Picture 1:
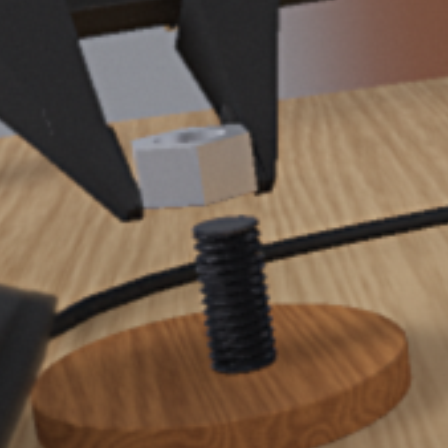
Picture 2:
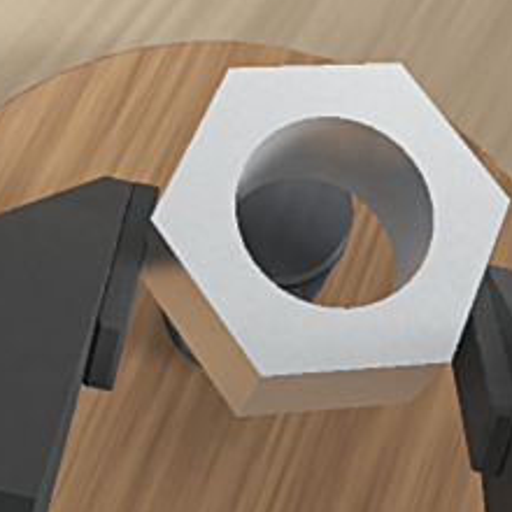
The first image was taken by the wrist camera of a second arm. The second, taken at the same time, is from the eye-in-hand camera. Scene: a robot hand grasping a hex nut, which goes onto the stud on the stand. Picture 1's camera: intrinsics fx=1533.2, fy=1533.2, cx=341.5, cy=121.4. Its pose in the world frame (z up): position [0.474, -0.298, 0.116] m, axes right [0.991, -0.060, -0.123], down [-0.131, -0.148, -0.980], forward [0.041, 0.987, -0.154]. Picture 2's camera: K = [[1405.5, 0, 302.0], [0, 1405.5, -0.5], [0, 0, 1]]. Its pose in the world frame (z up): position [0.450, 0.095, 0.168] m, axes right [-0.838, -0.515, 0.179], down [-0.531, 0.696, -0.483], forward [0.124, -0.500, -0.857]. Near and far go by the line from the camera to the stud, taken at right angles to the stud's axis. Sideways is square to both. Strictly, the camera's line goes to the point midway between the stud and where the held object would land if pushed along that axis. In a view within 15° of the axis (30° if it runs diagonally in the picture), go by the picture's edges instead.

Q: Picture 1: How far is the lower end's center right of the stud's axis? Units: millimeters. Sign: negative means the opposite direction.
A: -5
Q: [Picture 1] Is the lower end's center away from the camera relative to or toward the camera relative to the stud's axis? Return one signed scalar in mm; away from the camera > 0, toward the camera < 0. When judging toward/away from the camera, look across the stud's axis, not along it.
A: 6
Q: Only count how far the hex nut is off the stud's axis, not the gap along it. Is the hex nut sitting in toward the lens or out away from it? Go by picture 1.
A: out
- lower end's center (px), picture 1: (197, 194)
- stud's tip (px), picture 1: (224, 223)
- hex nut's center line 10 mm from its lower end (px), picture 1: (191, 152)
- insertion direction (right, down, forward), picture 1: [0.12, 0.98, 0.15]
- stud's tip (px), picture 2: (275, 203)
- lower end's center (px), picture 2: (305, 263)
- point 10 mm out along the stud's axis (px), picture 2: (293, 163)
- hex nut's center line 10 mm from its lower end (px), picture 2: (326, 224)
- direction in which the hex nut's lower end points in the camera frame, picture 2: [-0.18, 0.48, 0.86]
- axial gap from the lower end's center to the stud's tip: 6 mm
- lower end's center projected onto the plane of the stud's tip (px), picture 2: (292, 285)
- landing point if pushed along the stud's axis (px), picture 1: (201, 221)
